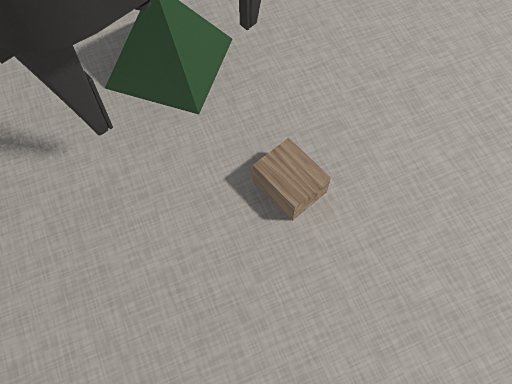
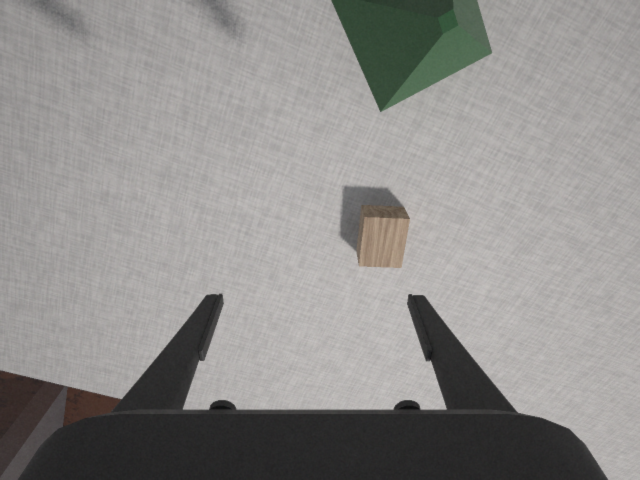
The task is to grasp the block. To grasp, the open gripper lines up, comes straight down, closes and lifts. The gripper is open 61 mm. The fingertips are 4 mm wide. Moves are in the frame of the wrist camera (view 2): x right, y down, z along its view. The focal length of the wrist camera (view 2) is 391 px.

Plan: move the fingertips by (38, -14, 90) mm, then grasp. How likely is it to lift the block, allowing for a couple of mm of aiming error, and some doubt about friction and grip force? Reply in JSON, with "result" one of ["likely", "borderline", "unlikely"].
{"result": "borderline"}
